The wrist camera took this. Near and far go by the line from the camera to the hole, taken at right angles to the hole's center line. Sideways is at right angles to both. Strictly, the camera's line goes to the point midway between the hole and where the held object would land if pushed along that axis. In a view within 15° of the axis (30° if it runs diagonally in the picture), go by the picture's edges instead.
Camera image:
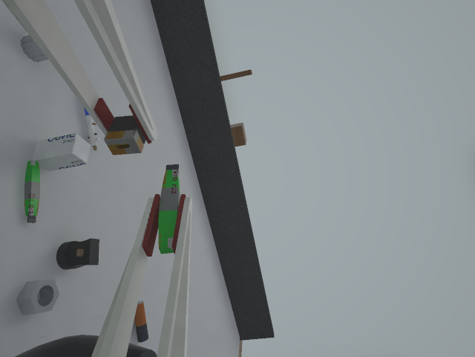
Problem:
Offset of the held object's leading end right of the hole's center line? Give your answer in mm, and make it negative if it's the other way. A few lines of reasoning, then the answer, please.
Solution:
Tip at x=172, y=165, hole at x=122, y=146
Gap along the axis ≈ 4.2 mm
Pushed straight in, it lands at x=173, y=160
Its miss has a component of 52.8 px right
Scale that way ≈ 1.77 px/mm
Offset = 52.8 / 1.77 = 29.8 mm
=> +29.8

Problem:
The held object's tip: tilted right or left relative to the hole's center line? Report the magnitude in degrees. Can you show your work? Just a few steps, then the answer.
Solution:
Tip at x=172, y=165
50 mm back along its center line: x=167, y=237
If it were straight, that would be at x=156, y=240
The difference has a component of 9.7 px right
At about 2.14 px/mm, that's 9.7 / 2.14 = 4.5 mm
Its rear end leans asin(4.5 / 50) = 5° that way, so its tip points left
=> Left, 5°

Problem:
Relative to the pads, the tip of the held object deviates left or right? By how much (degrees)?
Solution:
Left, 7°

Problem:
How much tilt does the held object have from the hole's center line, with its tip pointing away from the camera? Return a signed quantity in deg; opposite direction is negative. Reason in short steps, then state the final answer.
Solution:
Tip at x=172, y=165
50 mm back along its center line: x=167, y=237
If it were straight, that would be at x=156, y=240
The difference has a component of 4.1 px toward the camera
At about 1.1 px/mm, that's 4.1 / 1.1 = 3.7 mm
Its rear end leans asin(3.7 / 50) = 4° that way, so its tip points away from the camera
=> +4

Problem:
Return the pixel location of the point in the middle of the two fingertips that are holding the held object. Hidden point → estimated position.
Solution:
x=171, y=199

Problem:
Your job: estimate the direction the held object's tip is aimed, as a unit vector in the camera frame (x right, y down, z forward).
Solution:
[-0.12, -0.72, 0.69]

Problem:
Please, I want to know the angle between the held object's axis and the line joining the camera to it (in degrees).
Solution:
43°

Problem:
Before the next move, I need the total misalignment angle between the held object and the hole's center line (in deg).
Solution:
7°

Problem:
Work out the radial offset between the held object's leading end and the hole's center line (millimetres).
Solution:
29.8 mm
